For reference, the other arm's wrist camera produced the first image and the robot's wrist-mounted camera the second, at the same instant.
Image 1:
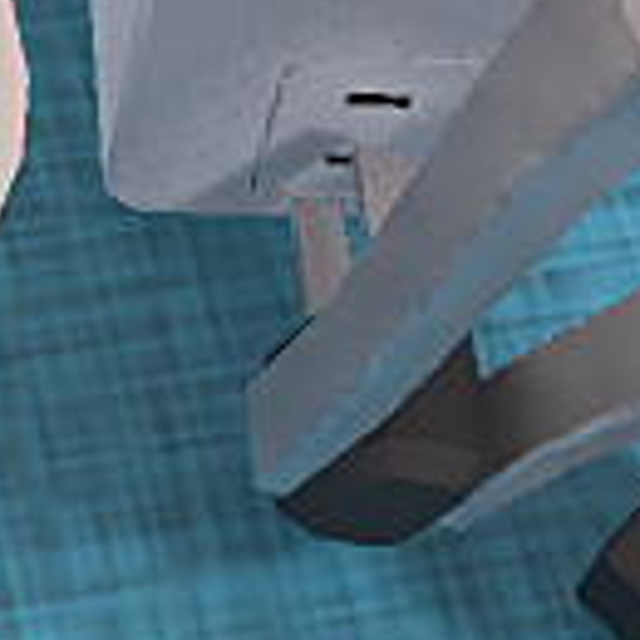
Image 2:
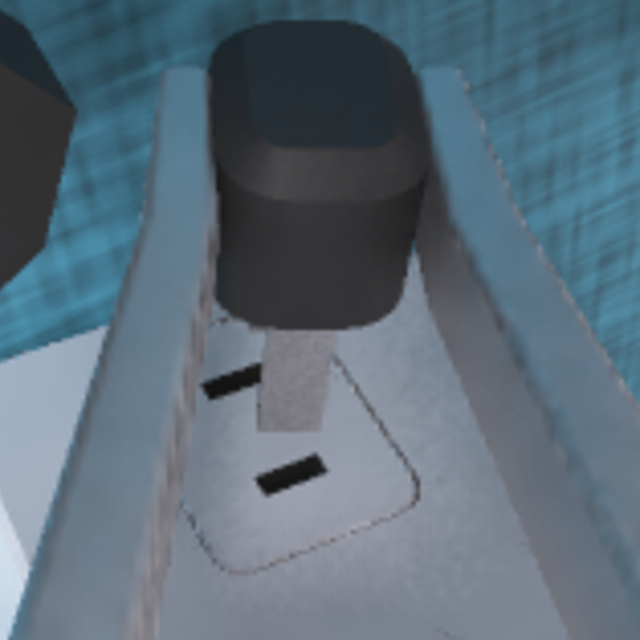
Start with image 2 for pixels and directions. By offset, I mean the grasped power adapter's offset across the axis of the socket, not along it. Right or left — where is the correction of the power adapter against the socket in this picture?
Left
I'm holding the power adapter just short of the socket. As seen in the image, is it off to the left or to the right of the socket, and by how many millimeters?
To the right, 1.4 mm
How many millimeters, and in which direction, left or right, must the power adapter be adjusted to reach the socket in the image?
1.4 mm, left
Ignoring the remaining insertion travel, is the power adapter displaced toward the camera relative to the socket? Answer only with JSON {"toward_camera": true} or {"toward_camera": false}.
{"toward_camera": false}
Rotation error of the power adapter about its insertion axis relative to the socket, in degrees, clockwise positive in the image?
+23
